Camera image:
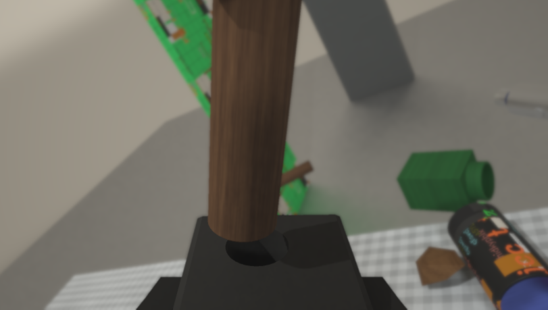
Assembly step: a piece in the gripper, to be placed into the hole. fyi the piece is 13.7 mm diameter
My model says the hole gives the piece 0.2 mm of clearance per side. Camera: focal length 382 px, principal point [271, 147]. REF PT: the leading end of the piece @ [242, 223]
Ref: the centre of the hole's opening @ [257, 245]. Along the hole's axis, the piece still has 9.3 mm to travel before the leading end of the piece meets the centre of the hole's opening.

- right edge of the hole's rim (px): [288, 243]
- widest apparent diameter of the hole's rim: 63 px
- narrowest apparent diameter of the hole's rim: 39 px
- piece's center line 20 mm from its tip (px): [248, 131]
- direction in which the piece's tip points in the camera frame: [-0.09, 0.90, 0.42]
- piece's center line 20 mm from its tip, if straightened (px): [239, 129]
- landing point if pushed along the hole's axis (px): [243, 260]
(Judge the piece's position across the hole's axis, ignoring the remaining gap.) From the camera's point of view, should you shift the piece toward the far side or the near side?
The far side
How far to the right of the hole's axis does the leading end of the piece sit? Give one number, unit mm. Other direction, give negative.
-3.0
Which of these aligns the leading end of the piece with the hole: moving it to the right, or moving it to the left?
right
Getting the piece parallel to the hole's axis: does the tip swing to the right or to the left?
right
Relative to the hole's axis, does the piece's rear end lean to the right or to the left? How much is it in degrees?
right, 5°
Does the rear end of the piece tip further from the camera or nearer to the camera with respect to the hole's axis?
nearer
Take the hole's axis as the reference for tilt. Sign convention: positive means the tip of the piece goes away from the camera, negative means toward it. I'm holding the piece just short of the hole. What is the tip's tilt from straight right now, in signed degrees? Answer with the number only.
2
